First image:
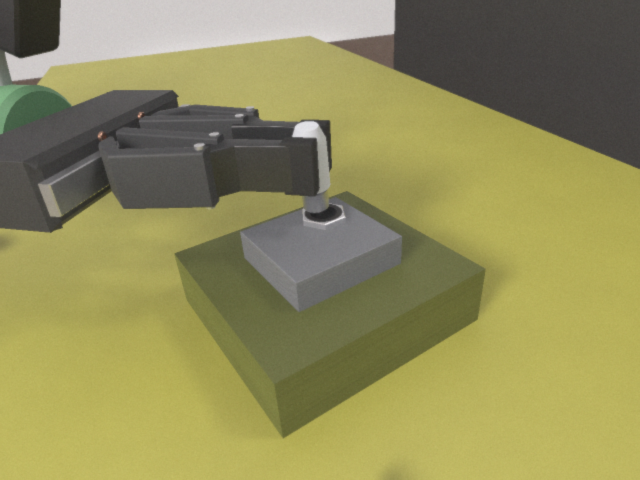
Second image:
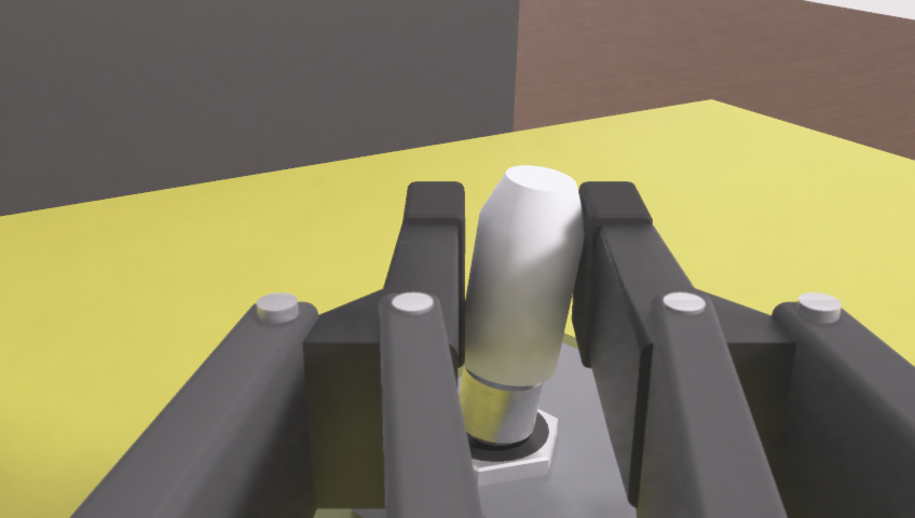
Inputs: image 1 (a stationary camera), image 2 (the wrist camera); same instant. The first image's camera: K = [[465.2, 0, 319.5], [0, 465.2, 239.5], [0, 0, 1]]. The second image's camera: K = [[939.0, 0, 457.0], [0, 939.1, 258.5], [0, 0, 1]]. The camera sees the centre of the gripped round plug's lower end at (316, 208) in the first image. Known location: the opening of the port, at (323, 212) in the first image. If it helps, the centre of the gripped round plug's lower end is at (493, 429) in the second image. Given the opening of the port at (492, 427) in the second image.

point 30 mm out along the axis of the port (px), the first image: (319, 157)
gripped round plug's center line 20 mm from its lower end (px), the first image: (312, 174)
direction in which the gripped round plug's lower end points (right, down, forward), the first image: [0.10, 0.78, 0.62]
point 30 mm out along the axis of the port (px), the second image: (500, 270)
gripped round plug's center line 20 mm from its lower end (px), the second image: (512, 326)
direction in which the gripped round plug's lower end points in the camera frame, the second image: [-0.14, 0.90, 0.41]
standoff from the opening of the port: 2.1 mm
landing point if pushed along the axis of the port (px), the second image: (492, 439)
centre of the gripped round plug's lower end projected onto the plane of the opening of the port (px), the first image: (316, 212)

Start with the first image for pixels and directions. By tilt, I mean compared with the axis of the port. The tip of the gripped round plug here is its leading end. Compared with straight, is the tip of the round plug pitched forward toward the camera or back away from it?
The tip is pitched back away from the camera.

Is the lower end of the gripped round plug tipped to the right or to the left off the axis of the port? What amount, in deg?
2 deg right

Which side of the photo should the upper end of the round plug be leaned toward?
The right.

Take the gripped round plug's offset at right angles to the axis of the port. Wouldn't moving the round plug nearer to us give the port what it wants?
Yes

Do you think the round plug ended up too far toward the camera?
No
